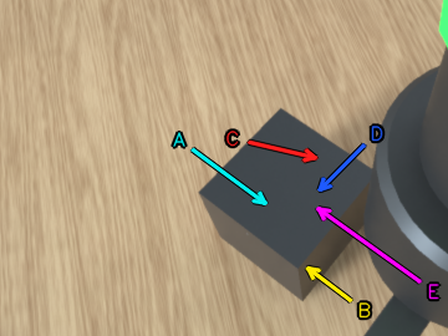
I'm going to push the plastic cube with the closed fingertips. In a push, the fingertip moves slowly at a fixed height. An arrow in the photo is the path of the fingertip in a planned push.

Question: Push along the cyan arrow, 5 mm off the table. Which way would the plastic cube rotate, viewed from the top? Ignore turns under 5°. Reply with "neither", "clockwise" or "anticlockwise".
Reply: neither
